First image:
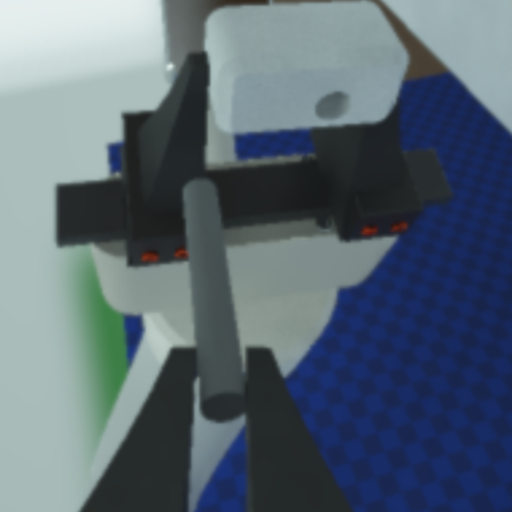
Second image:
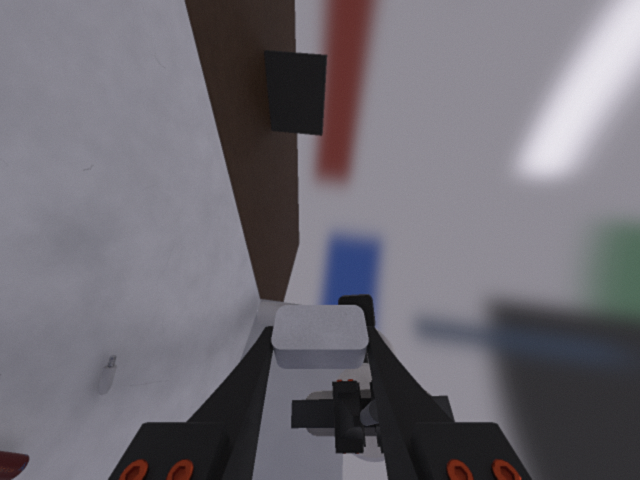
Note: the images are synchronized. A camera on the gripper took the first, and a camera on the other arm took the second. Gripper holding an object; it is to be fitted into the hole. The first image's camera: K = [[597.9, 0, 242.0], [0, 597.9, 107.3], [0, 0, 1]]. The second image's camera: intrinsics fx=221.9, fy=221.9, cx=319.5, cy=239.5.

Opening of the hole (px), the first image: [333, 106]
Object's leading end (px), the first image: [199, 191]
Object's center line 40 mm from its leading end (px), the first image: [219, 359]
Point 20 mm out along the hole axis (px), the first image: [368, 186]
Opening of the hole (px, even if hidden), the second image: [310, 352]
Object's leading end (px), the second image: [378, 410]
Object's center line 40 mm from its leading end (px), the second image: [367, 416]
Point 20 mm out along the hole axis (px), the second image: [311, 373]
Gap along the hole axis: 0.8 mm
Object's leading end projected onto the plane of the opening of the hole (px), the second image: [378, 409]
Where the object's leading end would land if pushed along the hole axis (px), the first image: [199, 188]

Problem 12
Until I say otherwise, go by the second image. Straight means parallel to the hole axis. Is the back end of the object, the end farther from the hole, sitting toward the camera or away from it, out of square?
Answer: Away from it

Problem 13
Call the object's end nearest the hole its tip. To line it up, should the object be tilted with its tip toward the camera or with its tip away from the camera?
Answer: Tilt it 12.6° with its tip away from the camera.

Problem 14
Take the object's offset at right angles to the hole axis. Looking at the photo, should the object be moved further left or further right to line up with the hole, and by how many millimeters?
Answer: Further left, 29.4 mm

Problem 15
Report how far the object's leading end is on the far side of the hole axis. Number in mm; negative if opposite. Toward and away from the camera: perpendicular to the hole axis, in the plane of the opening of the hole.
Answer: -14.3

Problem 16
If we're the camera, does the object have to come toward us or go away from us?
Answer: away from us
